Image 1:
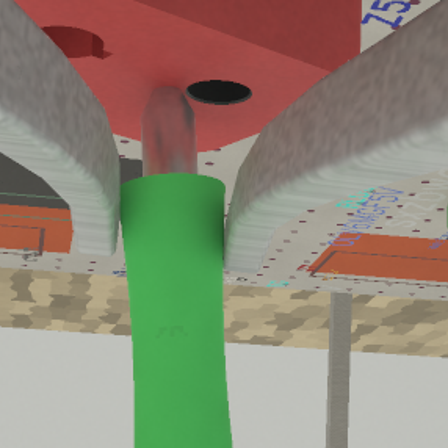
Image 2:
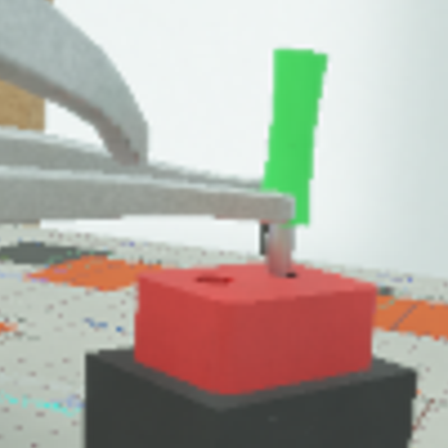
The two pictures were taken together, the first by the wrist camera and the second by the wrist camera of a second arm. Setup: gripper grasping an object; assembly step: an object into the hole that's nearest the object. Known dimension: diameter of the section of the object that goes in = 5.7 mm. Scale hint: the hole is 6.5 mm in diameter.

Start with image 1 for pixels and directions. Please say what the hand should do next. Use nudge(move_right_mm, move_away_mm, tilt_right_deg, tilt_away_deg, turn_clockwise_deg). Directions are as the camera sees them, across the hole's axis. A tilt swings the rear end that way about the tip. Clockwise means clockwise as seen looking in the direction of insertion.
nudge(5.4, 0.4, -5, 0, 0)
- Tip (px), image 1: (166, 91)
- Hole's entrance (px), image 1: (218, 92)
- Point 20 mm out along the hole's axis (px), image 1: (210, 281)
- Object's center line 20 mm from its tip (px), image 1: (175, 281)
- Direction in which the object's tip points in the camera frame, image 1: [-0.05, -0.99, 0.12]
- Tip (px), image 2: (277, 276)
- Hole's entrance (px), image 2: (284, 273)
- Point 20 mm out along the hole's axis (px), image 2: (292, 175)
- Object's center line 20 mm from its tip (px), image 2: (288, 176)
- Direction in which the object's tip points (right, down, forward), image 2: [-0.11, 0.99, 0.12]
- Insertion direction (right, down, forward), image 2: [-0.09, 0.97, 0.21]
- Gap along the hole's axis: 0.3 mm
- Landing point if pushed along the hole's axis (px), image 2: (277, 277)
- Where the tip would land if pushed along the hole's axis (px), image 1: (166, 88)

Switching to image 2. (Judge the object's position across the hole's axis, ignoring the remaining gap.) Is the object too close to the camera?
Yes.

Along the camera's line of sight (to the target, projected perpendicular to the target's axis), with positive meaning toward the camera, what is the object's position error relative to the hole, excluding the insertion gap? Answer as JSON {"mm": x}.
{"mm": 5.2}

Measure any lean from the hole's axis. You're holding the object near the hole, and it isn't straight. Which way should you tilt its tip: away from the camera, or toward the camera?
away

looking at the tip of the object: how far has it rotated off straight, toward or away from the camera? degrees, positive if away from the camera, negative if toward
-5°
